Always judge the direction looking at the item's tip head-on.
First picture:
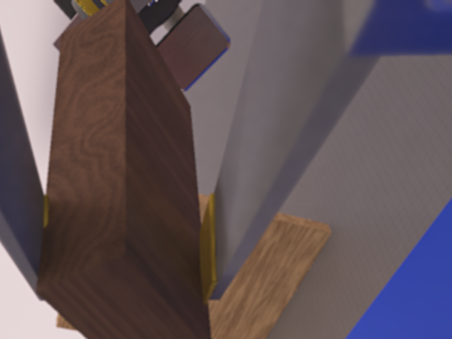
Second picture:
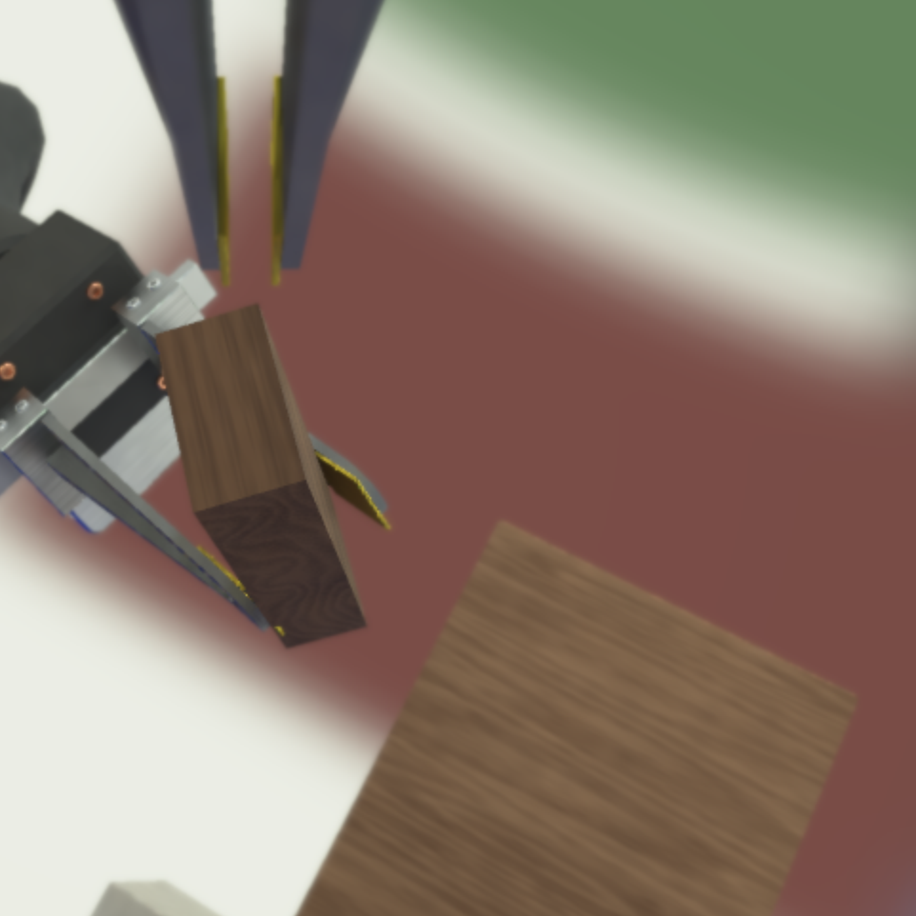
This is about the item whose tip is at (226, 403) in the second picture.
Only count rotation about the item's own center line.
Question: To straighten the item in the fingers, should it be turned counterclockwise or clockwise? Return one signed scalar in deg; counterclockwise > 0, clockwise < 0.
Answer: 31

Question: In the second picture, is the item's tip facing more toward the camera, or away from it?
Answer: toward
